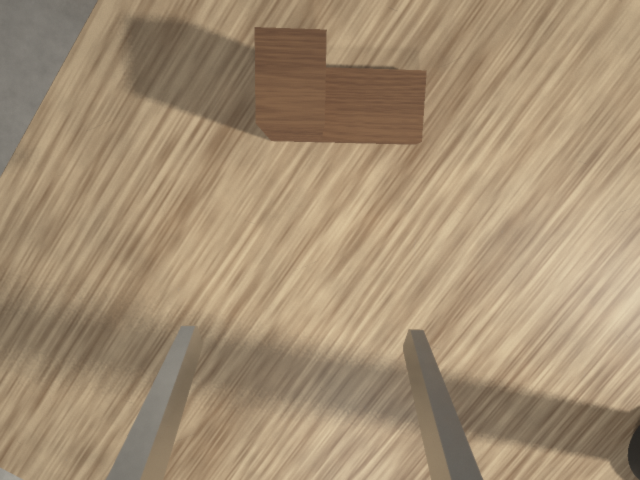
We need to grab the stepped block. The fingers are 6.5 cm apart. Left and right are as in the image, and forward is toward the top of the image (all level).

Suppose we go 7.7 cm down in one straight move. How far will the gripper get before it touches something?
All the way
